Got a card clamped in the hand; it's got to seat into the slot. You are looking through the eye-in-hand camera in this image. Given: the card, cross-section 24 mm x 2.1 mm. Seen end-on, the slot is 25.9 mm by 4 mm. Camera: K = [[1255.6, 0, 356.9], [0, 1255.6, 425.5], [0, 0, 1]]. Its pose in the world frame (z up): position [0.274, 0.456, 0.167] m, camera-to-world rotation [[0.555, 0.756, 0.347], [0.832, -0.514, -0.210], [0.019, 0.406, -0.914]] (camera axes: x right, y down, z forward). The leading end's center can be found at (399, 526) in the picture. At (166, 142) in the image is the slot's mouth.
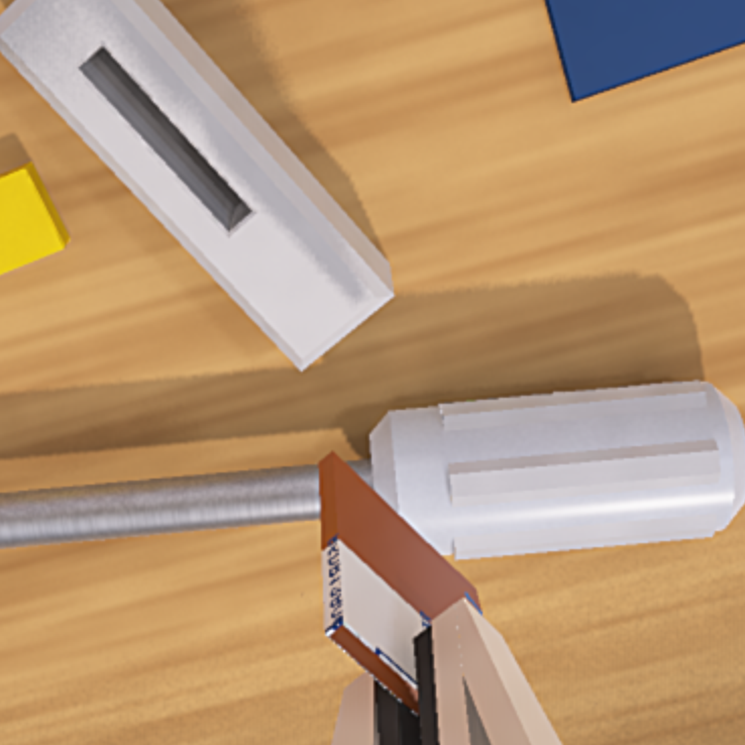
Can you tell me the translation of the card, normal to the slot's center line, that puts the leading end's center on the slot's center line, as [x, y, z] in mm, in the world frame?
[-45.0, -2.2, 0.0]
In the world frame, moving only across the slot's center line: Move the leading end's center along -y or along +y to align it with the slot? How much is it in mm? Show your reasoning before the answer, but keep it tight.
Move right ≈ -31.4 mm, along [0.66, 0.75, 0.00]
Move farther from the camera ≈ -32.3 mm, along [0.75, -0.66, 0.00]
y: -31.4 × 0.75 + -32.3 × -0.66 = -2.2 mm
Answer: -y, 2.2 mm
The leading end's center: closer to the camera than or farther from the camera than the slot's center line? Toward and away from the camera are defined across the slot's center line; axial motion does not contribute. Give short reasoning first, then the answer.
Leading end at (399, 526), slot at (166, 142)
Gap along the axis ≈ 29.9 mm
Pushed straight in, it lands at (388, 417)
Its miss has a component of 246.3 px farther from the camera
Scale that way ≈ 7.63 px/mm
Offset = 246.3 / 7.63 = 32.3 mm
Answer: Farther
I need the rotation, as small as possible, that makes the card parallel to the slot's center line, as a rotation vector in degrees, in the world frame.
[0, -2, 0]
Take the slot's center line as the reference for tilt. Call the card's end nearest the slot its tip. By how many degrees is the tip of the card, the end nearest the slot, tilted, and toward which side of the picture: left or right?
2° to the left
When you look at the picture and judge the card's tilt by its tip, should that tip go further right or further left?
The tip should go further right.
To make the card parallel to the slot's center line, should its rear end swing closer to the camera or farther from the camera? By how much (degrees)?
Closer, 1°
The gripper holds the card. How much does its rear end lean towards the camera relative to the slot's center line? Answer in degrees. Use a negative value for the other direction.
-1
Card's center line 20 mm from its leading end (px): (415, 631)
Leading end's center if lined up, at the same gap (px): (130, 202)
